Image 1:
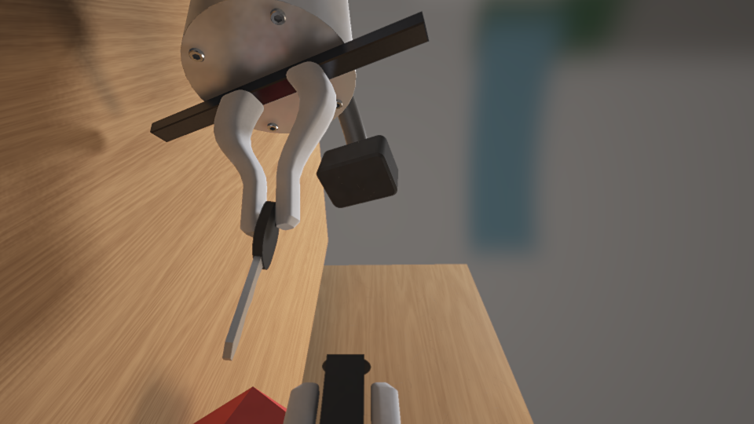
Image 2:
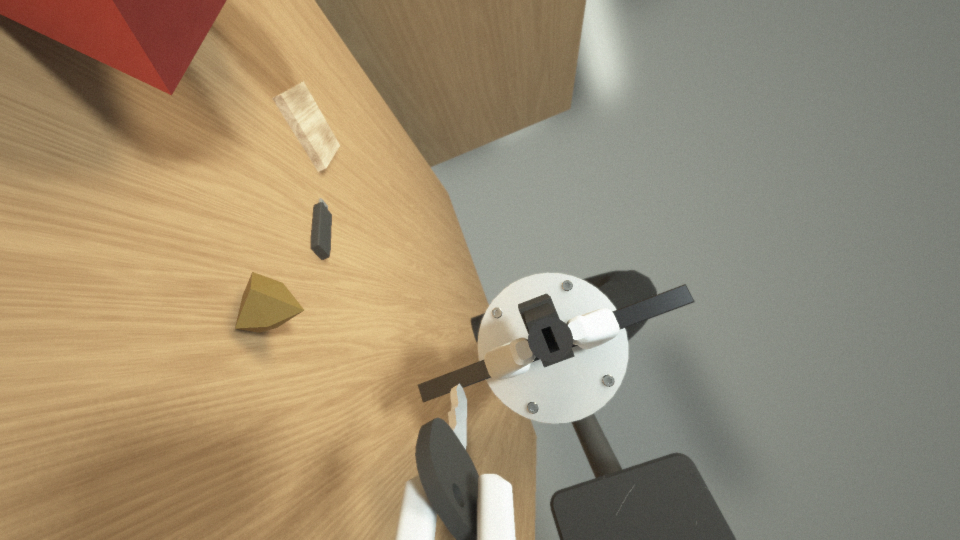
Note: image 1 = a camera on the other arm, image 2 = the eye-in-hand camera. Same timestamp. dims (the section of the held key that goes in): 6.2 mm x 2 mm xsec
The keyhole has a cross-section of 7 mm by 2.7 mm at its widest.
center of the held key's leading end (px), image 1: (227, 359)
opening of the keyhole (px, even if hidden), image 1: (346, 367)
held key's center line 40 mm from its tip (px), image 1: (269, 228)
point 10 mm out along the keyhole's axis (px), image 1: (348, 330)
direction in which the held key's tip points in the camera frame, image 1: [-0.04, 0.75, -0.66]
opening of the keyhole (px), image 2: (550, 339)
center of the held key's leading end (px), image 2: (458, 388)
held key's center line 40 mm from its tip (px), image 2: (451, 486)
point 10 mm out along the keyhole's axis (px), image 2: (553, 346)
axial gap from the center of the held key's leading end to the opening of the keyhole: 0.3 mm
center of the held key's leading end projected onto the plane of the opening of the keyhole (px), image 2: (458, 387)
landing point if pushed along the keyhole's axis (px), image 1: (226, 360)
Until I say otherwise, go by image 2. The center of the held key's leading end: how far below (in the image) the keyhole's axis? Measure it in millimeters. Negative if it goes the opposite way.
13.9
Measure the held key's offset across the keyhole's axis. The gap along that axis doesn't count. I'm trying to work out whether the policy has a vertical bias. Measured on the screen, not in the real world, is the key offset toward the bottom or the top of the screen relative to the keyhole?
Bottom
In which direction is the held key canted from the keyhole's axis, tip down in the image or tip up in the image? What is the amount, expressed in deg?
up, 8°
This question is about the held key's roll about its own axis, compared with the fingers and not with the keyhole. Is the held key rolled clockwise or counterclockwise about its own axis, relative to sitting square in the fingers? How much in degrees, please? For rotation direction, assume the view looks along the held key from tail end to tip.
counterclockwise, 30°
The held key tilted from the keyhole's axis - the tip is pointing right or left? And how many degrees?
left, 6°
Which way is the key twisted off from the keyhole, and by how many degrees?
Counterclockwise, 9°
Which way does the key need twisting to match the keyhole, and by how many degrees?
Clockwise, 9°
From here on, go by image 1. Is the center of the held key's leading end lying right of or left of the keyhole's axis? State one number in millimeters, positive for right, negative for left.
-28.7
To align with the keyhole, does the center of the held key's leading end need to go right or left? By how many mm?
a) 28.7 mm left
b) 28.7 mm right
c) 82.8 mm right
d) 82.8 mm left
b
